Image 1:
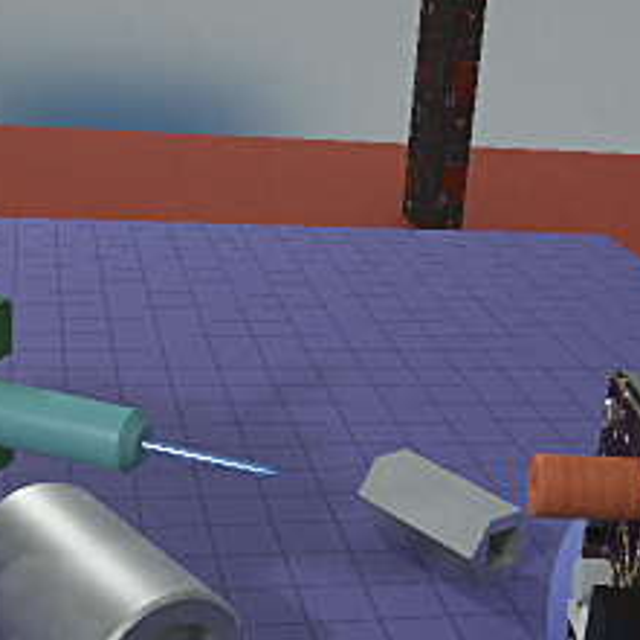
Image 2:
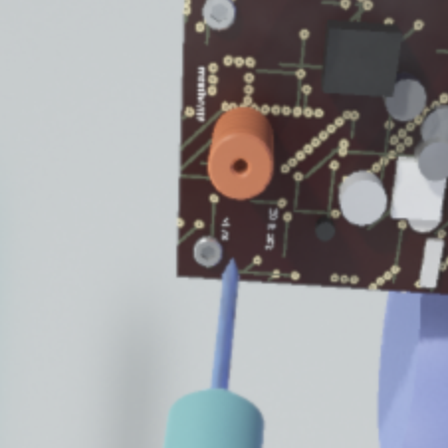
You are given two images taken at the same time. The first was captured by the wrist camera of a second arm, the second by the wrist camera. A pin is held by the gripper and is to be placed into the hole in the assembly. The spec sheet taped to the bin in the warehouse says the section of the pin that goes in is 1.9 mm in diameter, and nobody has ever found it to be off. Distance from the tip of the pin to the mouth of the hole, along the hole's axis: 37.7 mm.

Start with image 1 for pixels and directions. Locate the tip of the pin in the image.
(282, 475)

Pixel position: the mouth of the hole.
(533, 485)

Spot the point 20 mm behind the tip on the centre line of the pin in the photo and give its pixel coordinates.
(157, 448)

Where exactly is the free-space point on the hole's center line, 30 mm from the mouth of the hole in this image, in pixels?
(335, 477)

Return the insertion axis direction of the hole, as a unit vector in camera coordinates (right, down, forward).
[0.99, 0.04, 0.13]

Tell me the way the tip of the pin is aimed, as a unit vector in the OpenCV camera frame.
[0.96, 0.21, -0.20]

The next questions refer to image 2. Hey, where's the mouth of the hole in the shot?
(240, 167)

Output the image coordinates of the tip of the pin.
(232, 259)

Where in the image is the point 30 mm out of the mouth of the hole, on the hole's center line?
(234, 237)

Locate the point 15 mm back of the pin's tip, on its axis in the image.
(222, 354)

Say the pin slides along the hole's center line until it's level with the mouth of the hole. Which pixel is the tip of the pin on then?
(240, 167)

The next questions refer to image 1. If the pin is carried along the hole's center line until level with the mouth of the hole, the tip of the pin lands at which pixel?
(533, 485)

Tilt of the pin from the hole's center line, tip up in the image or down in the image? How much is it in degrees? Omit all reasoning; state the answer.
9.8° down

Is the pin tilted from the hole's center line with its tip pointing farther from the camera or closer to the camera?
closer
